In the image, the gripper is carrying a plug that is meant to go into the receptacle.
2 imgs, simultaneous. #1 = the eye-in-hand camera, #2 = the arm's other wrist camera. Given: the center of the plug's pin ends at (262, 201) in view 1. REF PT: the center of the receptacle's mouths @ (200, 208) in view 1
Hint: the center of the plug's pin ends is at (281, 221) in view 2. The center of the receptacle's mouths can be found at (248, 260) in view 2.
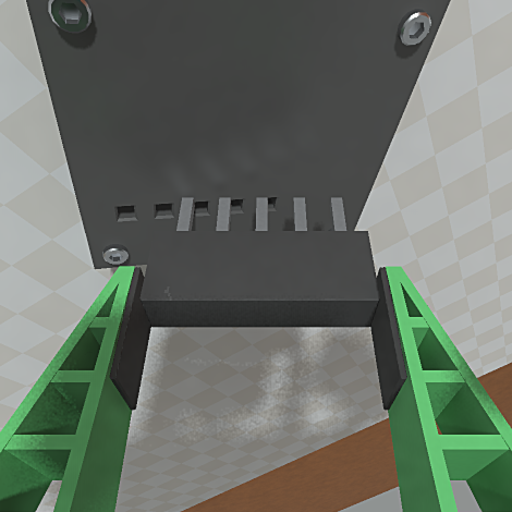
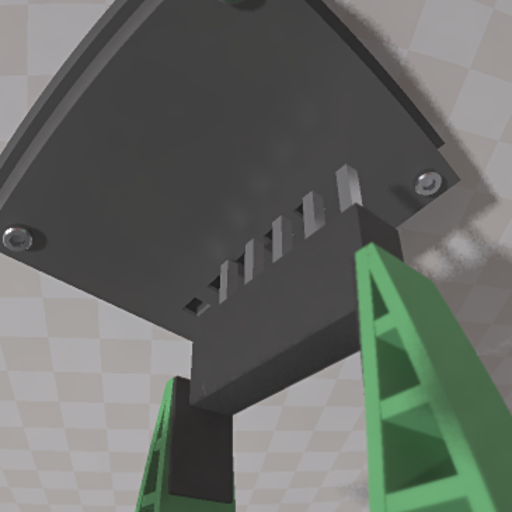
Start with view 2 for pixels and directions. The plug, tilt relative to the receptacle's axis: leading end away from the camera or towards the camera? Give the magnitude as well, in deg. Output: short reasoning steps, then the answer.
If it were straight, the plug would be seen about 39° from end-on
It's seen about 48° from end-on
Its tail end leans 48 - 39 = 9° away from the camera, so its leading end points towards the camera
Answer: Towards, 9 degrees
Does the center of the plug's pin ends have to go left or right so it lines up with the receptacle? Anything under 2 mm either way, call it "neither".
Left
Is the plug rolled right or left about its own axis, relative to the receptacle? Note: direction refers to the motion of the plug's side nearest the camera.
Left
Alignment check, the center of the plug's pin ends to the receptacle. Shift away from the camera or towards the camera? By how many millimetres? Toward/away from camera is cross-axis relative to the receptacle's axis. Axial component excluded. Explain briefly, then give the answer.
View 2: leading end at (281, 221), receptacle at (248, 260)
View 1: leading end at (262, 201), receptacle at (200, 208)
Let g be the gap along the axis, d the offset away from view 2's camera, and s the offset to the right in view 2
s ≈ 7.9 mm
In view 2 it looks -5.5 mm out along the axis: 0.67 g + 0.74 d - 0.04 s = -5.5
In view 1 it looks 13.3 mm across the axis (right is positive): -0.68 d + 0.73 s = 13.3
Solving: g = 4.5 mm, d = -11.1 mm
Answer: Away, 11.1 mm
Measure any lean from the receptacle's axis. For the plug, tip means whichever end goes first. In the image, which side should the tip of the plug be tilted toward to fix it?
Left
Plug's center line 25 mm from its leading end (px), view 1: (260, 294)
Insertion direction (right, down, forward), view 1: [-0.25, -0.79, 0.56]
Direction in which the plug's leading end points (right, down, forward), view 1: [0.00, -0.80, 0.60]
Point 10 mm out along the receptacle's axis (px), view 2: (257, 296)
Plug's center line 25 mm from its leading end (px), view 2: (285, 344)
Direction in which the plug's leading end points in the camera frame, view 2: [-0.03, -0.91, 0.41]
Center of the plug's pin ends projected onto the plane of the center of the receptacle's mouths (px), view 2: (277, 207)
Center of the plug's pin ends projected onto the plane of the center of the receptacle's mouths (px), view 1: (257, 188)
